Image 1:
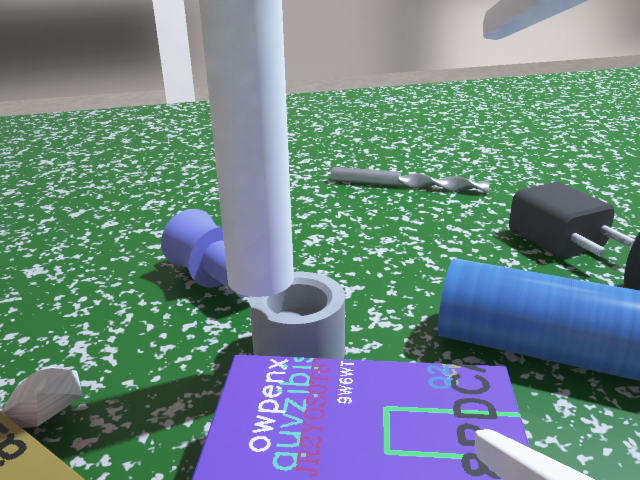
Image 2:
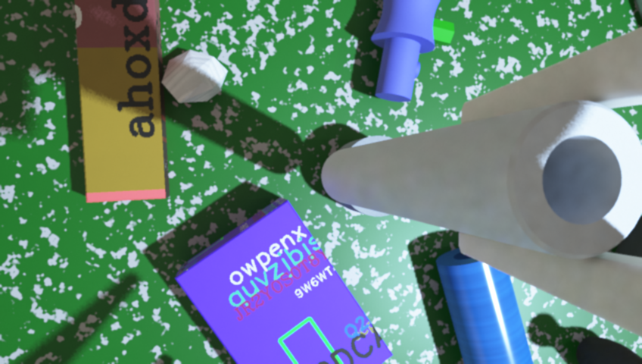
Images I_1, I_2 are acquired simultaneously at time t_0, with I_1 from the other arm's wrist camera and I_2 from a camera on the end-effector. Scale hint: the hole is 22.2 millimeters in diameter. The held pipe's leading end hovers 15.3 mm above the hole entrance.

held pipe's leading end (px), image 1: (260,279)
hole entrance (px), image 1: (297,295)
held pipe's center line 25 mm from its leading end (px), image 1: (255,210)
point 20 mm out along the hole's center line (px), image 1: (295,247)
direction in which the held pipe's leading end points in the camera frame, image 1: [0.02, 0.89, 0.46]
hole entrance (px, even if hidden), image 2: (378,176)
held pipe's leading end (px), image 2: (348,176)
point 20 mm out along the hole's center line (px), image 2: (393,176)
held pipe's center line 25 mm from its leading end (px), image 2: (365,176)
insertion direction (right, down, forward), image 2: [-0.18, -0.02, 0.98]
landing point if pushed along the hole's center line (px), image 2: (339,175)
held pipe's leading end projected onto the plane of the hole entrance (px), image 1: (263,317)
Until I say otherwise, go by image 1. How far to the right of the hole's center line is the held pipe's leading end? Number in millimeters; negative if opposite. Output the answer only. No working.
-12.1
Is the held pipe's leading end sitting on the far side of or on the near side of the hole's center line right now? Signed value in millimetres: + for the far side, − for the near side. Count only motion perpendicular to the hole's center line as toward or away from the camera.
-12.1
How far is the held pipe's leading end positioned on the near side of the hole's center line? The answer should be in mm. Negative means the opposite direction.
12.1
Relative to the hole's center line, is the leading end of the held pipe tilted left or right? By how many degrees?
0.1° left
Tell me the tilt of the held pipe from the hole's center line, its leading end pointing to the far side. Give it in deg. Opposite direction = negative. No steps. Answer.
-0.1
